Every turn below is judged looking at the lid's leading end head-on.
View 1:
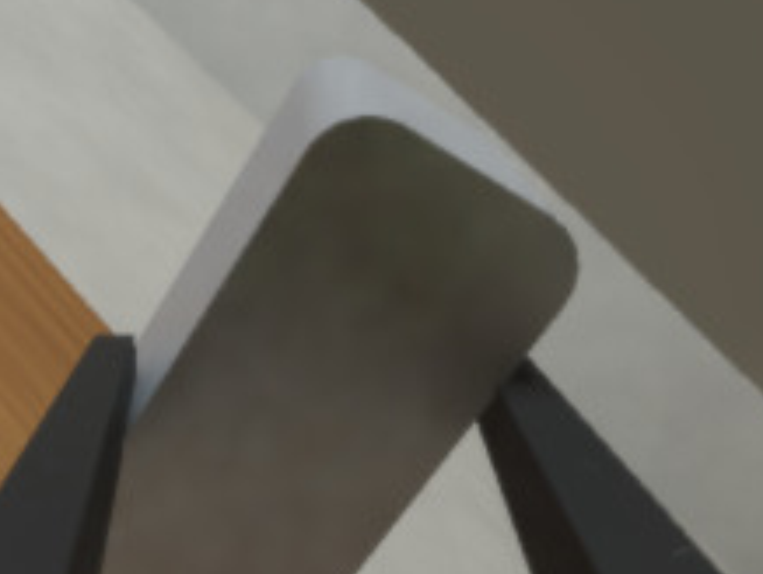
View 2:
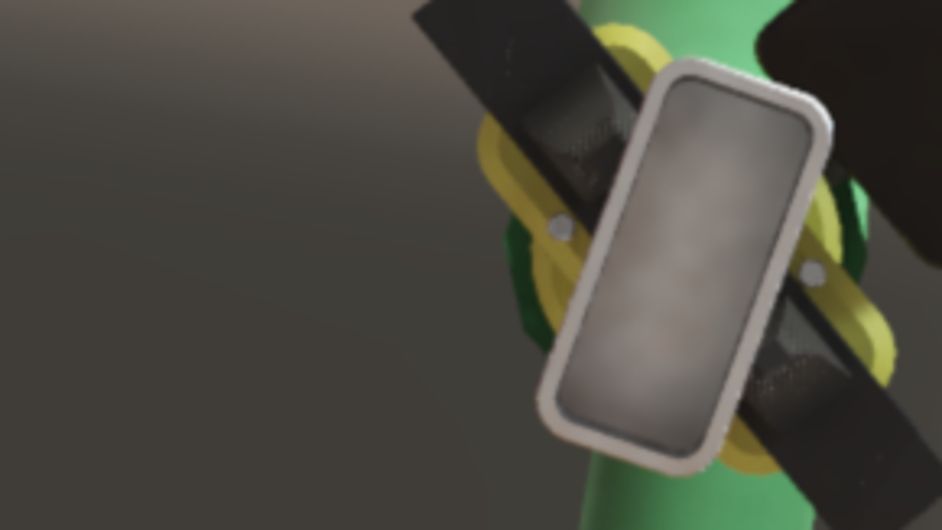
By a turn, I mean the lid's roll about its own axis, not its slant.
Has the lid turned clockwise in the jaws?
No

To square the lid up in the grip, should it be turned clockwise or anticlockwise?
Clockwise
